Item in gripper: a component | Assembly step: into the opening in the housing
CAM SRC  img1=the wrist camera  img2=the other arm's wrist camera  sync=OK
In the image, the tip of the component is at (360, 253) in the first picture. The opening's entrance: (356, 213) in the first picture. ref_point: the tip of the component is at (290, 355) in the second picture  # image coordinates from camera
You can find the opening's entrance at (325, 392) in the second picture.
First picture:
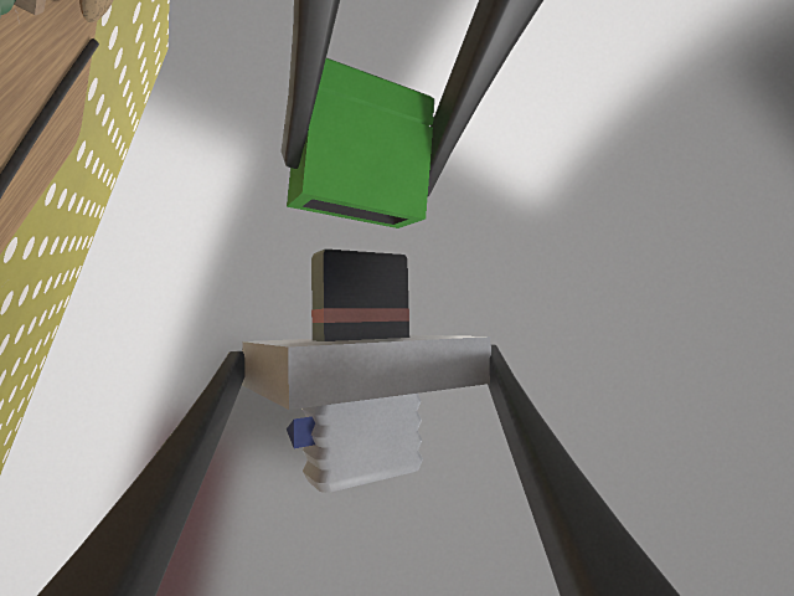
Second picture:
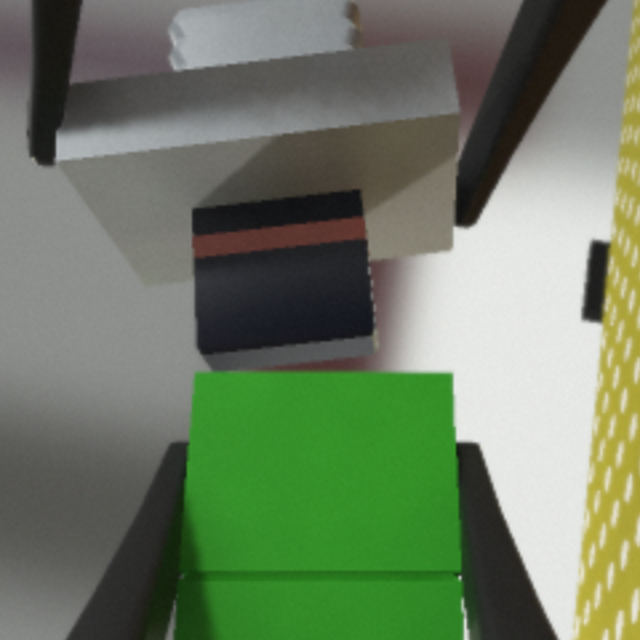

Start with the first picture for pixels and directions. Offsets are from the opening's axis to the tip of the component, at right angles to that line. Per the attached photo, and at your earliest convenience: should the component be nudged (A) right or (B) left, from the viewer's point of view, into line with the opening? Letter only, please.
B
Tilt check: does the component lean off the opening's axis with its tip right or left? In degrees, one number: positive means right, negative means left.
-6
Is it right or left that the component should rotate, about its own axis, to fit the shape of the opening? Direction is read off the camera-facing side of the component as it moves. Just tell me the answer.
left
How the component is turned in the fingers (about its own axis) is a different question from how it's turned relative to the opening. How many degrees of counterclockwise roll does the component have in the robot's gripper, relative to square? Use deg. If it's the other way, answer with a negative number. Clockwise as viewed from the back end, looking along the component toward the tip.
-30
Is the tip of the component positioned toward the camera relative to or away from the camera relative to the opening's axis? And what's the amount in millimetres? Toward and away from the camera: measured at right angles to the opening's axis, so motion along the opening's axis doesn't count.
away, 10.3 mm
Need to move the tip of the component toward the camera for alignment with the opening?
yes
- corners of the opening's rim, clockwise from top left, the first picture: (301, 206), (311, 198), (409, 219), (393, 224)
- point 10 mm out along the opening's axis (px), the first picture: (353, 250)
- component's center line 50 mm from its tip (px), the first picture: (364, 433)
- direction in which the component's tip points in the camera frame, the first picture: [-0.02, -1.00, 0.08]
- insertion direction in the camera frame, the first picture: [0.08, -0.99, 0.08]
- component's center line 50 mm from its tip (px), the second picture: (270, 77)
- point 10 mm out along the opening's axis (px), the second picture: (327, 325)
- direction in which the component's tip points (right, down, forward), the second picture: [0.10, 0.93, -0.36]
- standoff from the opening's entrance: 9.1 mm
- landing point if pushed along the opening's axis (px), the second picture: (288, 413)
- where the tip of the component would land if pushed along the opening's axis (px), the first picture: (363, 222)
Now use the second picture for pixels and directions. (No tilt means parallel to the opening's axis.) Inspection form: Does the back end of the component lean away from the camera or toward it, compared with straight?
The back end leans 2° toward the camera.
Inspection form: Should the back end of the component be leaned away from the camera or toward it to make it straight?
The back end should be leaned 2° away from the camera.
